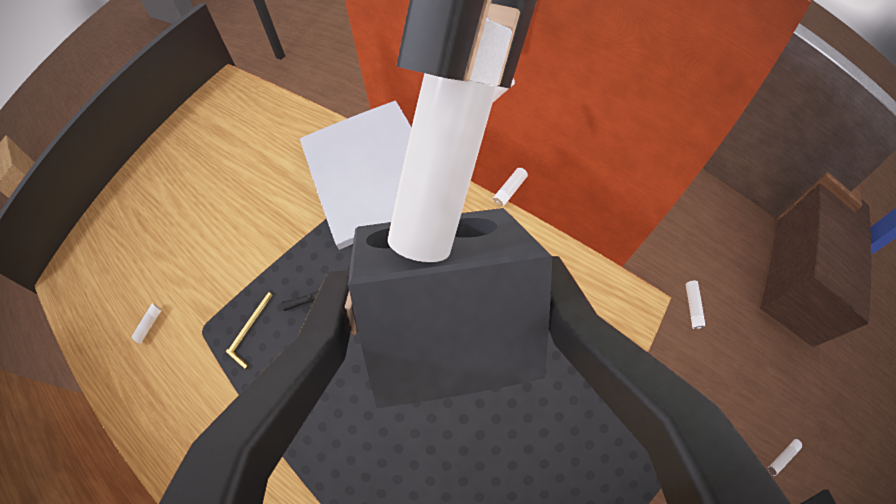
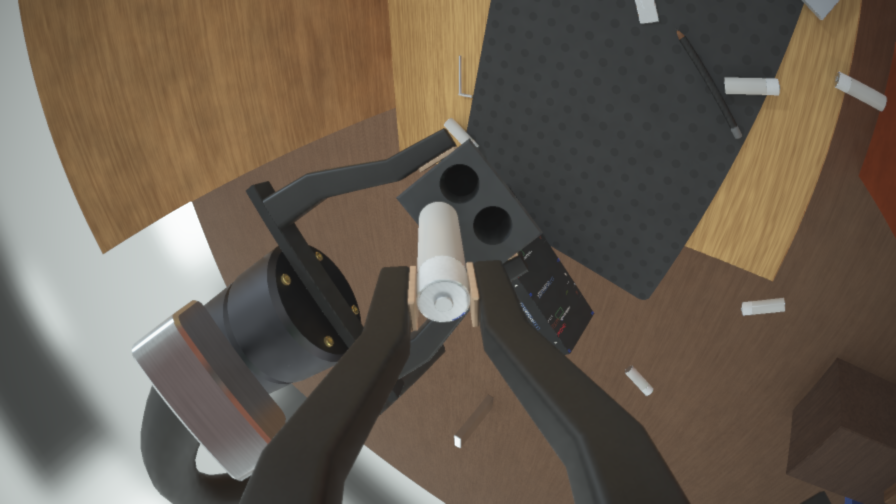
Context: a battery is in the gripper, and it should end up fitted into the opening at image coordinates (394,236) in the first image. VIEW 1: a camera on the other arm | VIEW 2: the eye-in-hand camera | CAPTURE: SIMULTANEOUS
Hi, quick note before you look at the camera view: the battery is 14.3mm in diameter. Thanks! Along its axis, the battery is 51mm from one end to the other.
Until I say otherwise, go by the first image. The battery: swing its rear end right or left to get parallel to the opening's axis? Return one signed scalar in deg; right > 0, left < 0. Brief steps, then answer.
Tip at (418, 246)
30 mm back along its center line: (451, 116)
If it were straight, that would be at (405, 111)
The difference has a component of 44.3 px right
At about 4.94 px/mm, that's 44.3 / 4.94 = 9.0 mm
Its rear end leans asin(9.0 / 30) = 17° that way, so its tip points left
So: -17

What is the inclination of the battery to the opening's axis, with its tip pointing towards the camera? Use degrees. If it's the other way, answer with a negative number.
-6

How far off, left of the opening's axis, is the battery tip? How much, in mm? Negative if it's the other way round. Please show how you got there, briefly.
Tip at (418, 246), opening at (394, 236)
Gap along the axis ≈ 2.2 mm
Pushed straight in, it lands at (419, 255)
Its miss has a component of 23.3 px right
Scale that way ≈ 4.11 px/mm
Offset = 23.3 / 4.11 = 5.7 mm
So: -5.7

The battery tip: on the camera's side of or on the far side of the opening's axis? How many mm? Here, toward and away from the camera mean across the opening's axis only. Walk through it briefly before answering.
Tip at (418, 246), opening at (394, 236)
Gap along the axis ≈ 2.2 mm
Pushed straight in, it lands at (419, 255)
Its miss has a component of 21.6 px towards the camera
Scale that way ≈ 1.55 px/mm
Offset = 21.6 / 1.55 = 13.9 mm
So: Camera's side, 13.9 mm
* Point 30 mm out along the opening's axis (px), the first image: (380, 120)
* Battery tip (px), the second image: (438, 219)
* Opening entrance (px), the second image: (459, 183)
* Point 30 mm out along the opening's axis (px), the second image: (457, 189)
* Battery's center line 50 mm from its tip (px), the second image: (443, 302)
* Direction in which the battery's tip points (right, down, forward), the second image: [-0.05, -0.50, 0.86]
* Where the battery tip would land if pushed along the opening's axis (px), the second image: (438, 218)
